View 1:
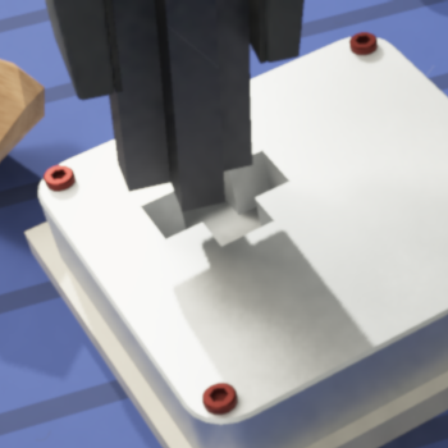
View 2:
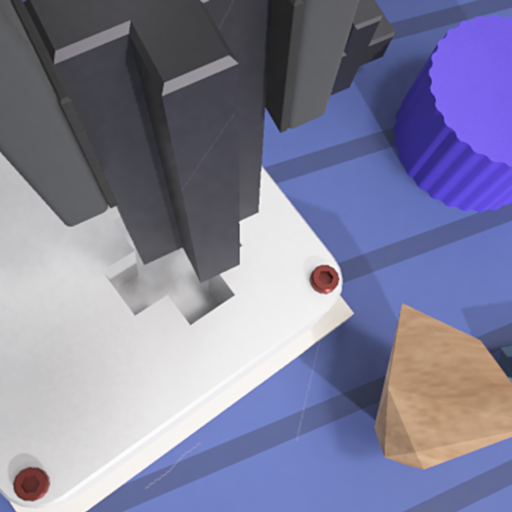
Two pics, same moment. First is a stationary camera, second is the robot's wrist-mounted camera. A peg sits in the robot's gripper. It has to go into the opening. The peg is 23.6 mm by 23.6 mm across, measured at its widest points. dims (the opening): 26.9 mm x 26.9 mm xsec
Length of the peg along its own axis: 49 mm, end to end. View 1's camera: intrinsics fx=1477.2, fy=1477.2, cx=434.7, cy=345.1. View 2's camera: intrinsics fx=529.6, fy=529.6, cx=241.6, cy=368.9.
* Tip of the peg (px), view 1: (185,166)
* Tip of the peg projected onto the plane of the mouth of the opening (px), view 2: (191,244)
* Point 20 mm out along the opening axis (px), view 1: (196,113)
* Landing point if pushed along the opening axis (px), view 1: (195,204)
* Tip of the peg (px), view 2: (193,222)

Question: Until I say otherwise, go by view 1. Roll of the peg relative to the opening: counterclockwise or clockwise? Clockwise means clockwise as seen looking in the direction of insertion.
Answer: Clockwise

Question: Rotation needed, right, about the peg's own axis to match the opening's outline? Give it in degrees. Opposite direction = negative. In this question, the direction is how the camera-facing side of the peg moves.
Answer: 11
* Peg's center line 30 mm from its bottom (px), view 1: (175,37)
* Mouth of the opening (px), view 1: (215,193)
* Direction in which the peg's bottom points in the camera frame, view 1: [-0.07, 0.64, 0.76]

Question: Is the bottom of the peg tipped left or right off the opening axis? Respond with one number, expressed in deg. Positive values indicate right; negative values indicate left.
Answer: -7

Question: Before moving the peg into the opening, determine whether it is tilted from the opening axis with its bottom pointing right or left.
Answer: Left

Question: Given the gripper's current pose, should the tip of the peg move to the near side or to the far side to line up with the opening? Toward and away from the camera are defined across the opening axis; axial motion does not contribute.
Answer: Far side

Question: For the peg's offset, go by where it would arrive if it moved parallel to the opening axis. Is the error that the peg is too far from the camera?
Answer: No

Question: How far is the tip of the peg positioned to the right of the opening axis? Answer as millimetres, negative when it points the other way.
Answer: -4

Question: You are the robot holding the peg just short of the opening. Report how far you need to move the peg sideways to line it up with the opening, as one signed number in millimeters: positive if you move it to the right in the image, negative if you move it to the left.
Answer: +4 mm
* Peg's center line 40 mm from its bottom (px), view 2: (161,54)

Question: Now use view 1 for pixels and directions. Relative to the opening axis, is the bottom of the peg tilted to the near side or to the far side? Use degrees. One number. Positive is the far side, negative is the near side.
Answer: 3

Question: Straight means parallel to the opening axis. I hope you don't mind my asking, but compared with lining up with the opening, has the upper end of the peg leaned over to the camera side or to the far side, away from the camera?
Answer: Camera side
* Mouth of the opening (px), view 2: (174,258)
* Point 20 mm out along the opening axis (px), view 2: (175,209)

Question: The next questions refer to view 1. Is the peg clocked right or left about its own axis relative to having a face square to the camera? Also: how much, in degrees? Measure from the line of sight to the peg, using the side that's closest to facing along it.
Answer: Right, 13 degrees
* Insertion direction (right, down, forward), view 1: [0.06, 0.65, 0.75]
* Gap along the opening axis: 10 mm
